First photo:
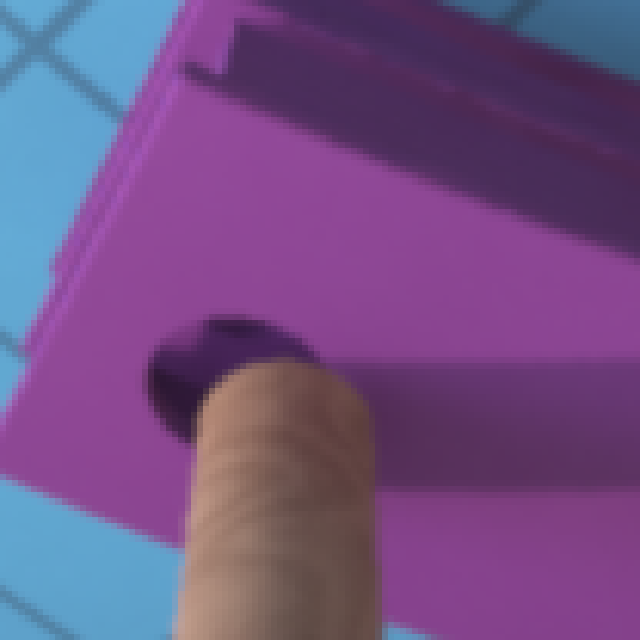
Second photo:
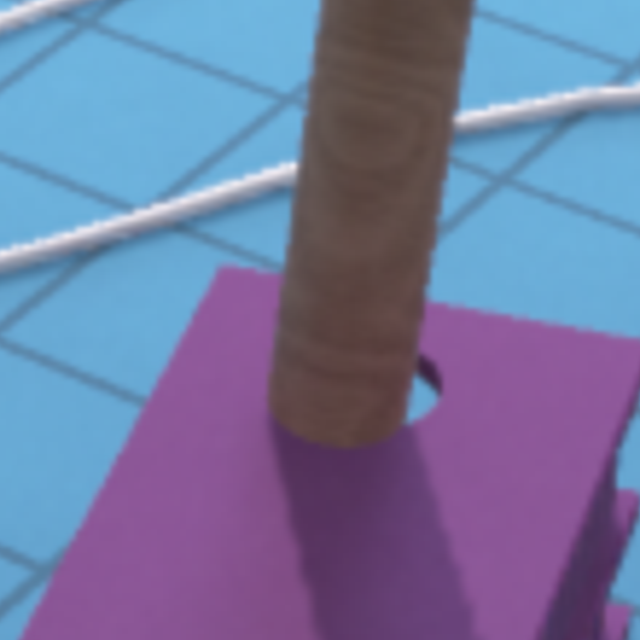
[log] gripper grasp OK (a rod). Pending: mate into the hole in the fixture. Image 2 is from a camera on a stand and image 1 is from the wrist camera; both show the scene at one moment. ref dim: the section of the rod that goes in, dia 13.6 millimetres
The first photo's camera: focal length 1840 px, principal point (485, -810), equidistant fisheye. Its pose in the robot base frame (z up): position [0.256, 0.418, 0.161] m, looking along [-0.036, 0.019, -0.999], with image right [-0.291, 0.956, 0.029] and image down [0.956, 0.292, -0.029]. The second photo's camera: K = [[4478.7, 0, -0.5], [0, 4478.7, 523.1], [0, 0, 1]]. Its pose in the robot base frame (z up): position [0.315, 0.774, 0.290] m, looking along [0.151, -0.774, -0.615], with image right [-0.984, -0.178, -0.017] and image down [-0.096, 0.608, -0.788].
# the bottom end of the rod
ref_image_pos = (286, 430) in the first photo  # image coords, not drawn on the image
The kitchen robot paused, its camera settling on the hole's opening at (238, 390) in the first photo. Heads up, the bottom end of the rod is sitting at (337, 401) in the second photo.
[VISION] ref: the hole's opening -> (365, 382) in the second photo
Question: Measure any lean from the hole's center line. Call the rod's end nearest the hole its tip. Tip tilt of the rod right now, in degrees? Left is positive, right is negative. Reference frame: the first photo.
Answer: +2.2°
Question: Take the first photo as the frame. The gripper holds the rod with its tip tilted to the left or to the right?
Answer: The tip is tilted to the left.
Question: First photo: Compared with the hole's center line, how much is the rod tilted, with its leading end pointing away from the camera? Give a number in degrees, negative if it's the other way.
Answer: +5.0
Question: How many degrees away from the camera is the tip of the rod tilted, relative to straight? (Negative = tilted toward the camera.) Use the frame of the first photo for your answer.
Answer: 5.0°
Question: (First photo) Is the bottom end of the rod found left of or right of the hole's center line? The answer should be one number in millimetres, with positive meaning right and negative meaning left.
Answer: +4.1
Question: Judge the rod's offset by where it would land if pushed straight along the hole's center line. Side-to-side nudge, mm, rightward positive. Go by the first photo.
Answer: -4.1 mm
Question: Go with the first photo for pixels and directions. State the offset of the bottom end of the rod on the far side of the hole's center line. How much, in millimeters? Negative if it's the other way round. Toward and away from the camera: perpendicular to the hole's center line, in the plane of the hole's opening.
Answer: +2.8
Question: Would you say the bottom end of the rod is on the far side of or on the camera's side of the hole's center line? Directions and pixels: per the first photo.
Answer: far side
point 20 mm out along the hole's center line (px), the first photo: (213, 545)
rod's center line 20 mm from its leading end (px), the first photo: (281, 571)
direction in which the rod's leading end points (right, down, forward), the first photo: [-0.08, 0.11, 0.99]
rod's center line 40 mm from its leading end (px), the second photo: (390, 51)
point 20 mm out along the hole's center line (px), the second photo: (372, 208)
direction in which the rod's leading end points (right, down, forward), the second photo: [-0.07, 0.76, 0.65]
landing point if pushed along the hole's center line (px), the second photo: (337, 408)
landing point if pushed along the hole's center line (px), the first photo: (287, 424)
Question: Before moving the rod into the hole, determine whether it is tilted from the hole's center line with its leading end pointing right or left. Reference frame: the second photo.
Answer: left
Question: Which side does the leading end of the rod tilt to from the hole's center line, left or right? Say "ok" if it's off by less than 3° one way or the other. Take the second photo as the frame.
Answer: left
